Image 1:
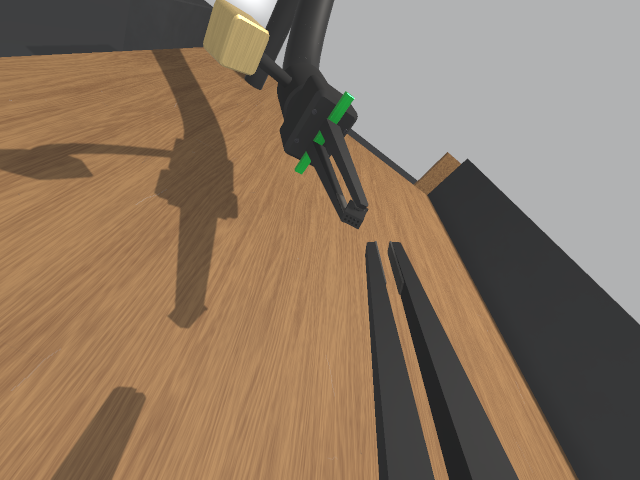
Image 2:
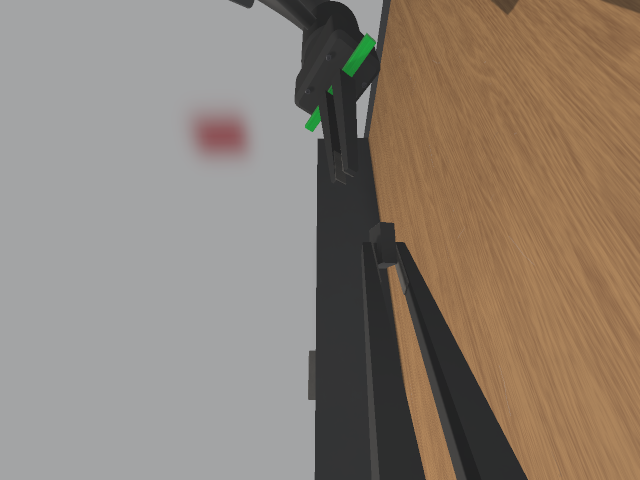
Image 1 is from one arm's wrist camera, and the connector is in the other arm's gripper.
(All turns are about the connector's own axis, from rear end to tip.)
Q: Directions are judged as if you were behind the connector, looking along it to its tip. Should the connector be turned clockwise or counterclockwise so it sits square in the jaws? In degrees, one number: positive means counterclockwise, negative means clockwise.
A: 13.4
